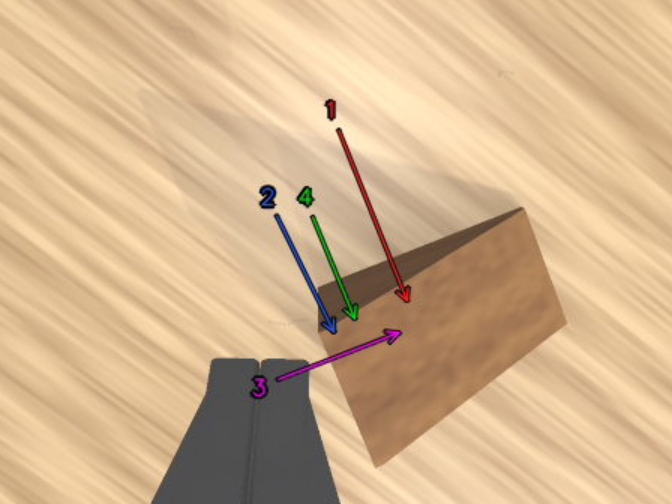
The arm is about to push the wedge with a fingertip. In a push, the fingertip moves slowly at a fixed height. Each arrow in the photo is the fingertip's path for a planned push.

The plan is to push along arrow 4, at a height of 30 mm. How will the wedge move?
It slides, and turns counterclockwise by about 20° (seen from above).
